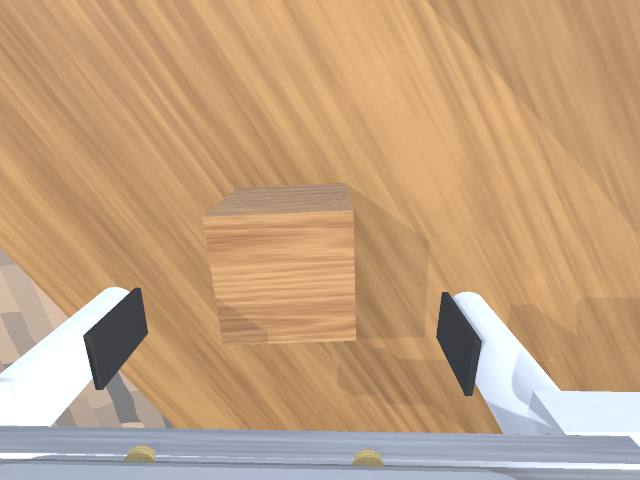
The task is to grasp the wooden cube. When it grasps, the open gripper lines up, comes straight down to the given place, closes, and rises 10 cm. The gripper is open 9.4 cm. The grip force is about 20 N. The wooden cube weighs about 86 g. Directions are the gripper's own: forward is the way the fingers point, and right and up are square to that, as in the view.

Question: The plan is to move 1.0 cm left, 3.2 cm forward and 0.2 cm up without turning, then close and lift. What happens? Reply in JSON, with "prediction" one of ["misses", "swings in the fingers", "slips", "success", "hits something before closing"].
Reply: {"prediction": "success"}

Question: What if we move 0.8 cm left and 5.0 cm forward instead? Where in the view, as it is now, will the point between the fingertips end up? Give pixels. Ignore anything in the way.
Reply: (284, 255)

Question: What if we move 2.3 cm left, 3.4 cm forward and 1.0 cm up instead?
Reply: (240, 245)

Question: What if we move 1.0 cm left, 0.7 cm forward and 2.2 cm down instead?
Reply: (265, 357)

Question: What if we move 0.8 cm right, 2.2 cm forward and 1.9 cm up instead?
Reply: (318, 236)
